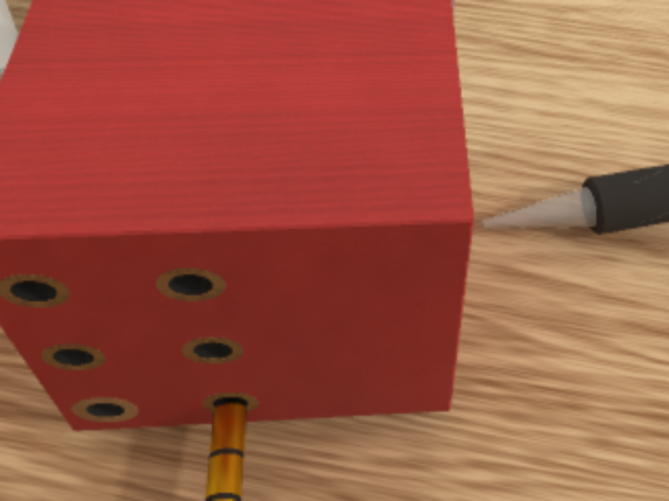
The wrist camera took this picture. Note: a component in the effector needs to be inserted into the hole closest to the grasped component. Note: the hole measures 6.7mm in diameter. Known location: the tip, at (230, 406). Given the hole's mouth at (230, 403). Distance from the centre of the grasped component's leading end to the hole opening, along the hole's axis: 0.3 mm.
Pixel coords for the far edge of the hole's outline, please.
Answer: (229, 410)
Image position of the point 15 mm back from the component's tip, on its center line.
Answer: (223, 490)
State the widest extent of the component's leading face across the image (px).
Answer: 24 px
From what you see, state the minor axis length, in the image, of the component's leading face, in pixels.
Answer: 11 px
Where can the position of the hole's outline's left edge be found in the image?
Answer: (212, 403)
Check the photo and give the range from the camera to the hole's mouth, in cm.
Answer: 18.6 cm
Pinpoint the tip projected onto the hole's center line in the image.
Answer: (230, 405)
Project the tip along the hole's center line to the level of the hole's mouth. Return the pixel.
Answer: (231, 404)
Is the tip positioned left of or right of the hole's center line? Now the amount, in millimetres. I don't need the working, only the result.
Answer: right, 0.1 mm
